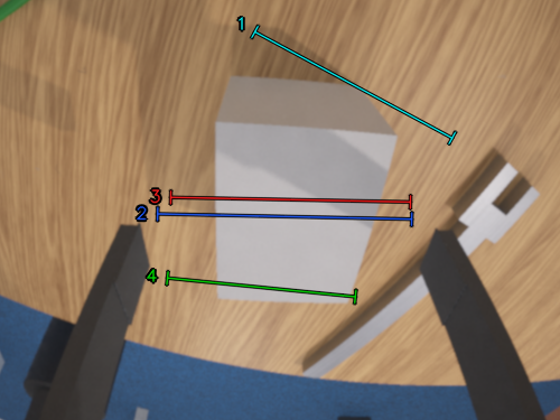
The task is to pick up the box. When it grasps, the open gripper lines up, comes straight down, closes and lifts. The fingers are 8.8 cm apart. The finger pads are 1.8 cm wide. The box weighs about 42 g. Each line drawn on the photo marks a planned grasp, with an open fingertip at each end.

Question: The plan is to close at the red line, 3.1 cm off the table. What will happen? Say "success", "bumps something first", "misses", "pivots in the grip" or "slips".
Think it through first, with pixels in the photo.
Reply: Open fingertips: (170, 197) and (410, 202)
Way in: clear.
The fingers overlap it by 1.6 cm from their tips.
Width at the pads: 5.0 cm
Once gripped, the pads press on it head-on.
Weight: about 42 g
Center of mass: (290, 190), 0.1 cm horizontally from the middle of where it's gripped
The pads can hold that.
Answer: success
